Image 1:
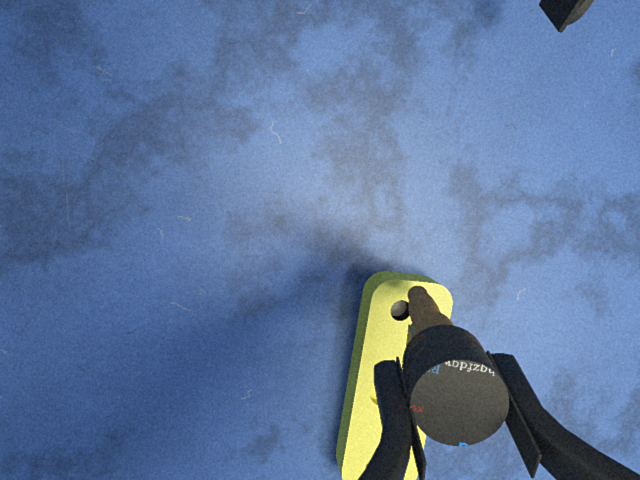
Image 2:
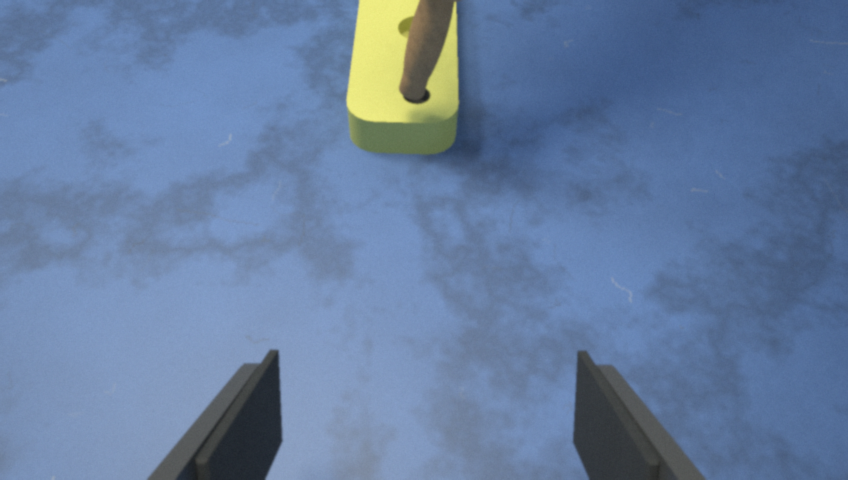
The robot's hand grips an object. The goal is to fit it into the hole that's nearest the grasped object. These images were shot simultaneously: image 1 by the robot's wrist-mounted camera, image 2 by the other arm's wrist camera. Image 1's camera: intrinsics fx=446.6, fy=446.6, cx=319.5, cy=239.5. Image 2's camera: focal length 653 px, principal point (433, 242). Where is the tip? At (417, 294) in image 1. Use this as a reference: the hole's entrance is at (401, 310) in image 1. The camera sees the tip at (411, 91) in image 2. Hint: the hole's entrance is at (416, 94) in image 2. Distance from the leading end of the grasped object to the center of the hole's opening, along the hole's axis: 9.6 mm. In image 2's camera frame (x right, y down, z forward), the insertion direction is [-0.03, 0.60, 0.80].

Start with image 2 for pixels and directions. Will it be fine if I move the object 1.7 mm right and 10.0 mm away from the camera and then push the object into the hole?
Not yet. Tilt the object's tail end 13° left and 4° toward the camera, pivoting on its tip. Then make that move, and push it straight in.
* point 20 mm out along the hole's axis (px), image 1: (419, 329)
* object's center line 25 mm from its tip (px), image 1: (427, 320)
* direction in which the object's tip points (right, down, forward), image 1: [0.08, -0.22, 0.97]
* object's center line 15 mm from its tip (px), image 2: (423, 48)
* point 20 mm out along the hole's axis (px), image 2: (417, 41)
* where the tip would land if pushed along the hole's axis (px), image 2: (410, 116)
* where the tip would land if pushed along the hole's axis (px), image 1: (408, 287)

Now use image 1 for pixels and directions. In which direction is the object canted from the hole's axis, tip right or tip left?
right

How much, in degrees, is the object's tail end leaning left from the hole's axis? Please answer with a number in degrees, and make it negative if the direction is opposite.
+14
